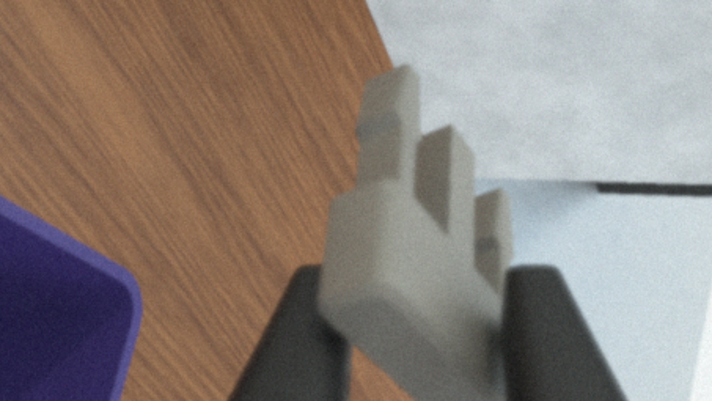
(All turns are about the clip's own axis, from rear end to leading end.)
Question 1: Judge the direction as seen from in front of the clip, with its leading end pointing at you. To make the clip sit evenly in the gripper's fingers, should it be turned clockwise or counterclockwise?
Counterclockwise

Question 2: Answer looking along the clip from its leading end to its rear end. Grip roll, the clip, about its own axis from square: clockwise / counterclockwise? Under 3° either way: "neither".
Clockwise
